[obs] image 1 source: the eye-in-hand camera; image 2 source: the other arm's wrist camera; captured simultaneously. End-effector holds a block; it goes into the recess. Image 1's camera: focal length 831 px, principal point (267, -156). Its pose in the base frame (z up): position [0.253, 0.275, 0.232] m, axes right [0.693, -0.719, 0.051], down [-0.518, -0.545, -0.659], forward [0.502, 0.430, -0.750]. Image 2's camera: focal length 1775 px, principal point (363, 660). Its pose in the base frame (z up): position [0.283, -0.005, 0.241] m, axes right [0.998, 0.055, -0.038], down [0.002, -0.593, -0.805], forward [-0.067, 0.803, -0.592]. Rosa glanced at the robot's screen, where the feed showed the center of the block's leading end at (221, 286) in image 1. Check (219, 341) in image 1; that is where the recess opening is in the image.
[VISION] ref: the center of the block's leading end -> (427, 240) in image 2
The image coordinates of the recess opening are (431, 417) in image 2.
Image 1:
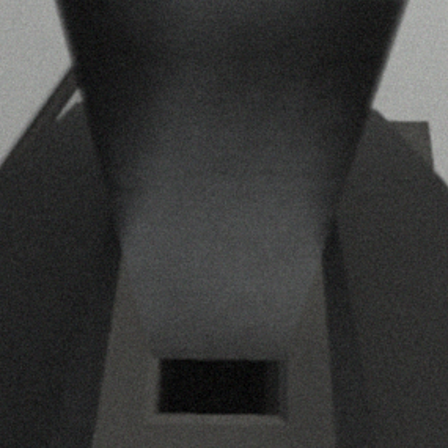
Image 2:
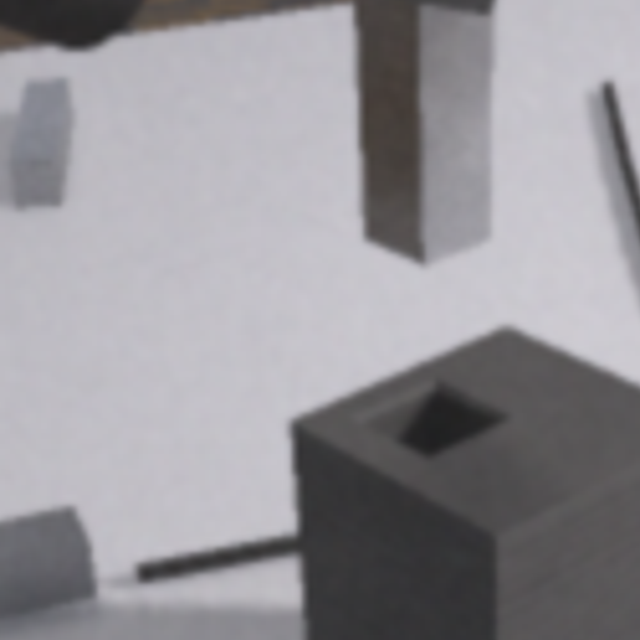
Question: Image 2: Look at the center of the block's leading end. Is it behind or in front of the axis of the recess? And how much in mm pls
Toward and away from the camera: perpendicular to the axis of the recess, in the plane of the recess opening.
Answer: In front, 0.3 mm
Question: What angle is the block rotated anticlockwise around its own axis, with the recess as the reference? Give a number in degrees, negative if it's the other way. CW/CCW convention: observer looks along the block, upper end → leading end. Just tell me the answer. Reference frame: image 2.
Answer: 0
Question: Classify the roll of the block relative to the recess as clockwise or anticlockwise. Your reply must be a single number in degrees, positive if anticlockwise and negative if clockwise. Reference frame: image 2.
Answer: 0
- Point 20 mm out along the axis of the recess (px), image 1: (220, 311)
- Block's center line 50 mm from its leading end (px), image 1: (226, 132)
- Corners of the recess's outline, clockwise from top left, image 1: (163, 274), (278, 276), (279, 414), (152, 412)
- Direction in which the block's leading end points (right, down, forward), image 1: [-0.05, 0.66, 0.75]
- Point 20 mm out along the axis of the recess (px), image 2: (430, 320)
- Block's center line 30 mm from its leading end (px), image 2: (424, 71)
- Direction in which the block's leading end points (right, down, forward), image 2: [0.04, 0.81, 0.59]
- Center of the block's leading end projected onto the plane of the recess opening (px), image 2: (430, 417)
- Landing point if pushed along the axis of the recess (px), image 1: (219, 343)
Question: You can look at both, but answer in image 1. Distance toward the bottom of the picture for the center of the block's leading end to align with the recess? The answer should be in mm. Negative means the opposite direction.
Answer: -0.4
